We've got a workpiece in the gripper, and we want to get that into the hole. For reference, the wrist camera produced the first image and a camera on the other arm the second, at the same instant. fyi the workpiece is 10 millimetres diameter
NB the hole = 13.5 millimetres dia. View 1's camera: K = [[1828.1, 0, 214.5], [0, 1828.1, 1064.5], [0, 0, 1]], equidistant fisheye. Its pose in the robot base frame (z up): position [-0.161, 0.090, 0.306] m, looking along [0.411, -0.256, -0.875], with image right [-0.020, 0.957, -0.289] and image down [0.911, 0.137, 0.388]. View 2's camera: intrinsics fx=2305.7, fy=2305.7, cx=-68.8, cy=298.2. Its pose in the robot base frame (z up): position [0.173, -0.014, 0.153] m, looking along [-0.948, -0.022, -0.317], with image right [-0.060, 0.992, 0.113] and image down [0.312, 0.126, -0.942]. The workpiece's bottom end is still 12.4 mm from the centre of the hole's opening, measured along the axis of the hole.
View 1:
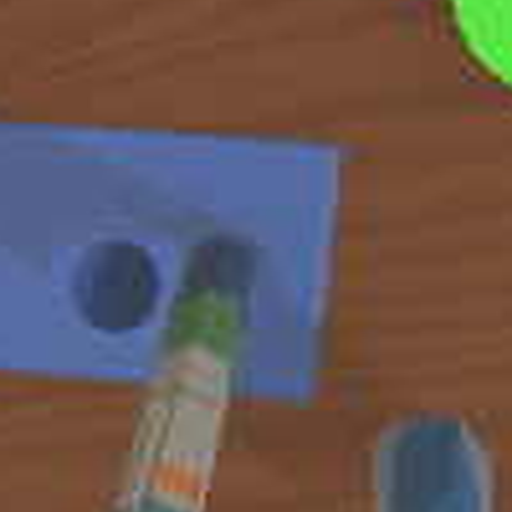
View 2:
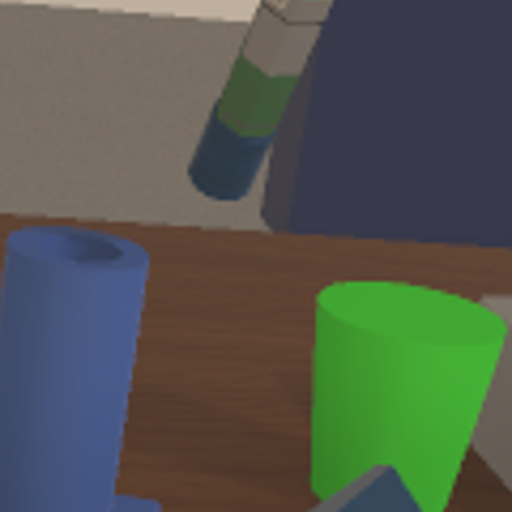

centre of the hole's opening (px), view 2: (78, 248)
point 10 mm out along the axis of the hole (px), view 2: (87, 184)
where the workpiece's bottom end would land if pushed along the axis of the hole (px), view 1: (247, 267)
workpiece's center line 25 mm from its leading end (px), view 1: (196, 365)
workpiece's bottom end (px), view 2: (218, 180)
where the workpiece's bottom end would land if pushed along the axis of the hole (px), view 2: (205, 258)
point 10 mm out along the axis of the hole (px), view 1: (91, 286)
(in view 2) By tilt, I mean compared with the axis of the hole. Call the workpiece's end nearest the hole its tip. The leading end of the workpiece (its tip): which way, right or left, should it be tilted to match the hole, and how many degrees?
Right, 9°
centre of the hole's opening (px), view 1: (115, 286)
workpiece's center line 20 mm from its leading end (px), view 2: (258, 89)
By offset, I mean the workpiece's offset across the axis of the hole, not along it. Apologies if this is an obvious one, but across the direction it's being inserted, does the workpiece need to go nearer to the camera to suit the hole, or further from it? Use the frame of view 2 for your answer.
nearer
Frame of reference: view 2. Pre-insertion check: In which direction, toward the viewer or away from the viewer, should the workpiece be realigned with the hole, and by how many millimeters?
Toward the viewer, 4 mm
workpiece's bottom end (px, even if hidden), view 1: (222, 265)
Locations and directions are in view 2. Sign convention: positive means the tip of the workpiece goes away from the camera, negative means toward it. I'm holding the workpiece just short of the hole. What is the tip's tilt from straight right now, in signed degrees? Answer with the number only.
31
